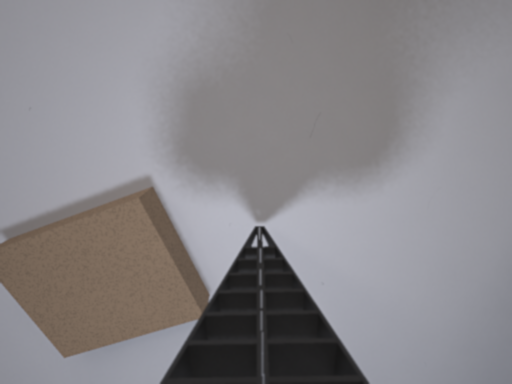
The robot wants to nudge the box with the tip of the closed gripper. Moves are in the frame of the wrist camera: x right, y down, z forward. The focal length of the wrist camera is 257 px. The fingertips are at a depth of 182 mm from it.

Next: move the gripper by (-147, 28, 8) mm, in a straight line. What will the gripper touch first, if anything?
The box

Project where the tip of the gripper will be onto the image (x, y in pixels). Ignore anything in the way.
(61, 266)

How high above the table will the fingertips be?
13 mm
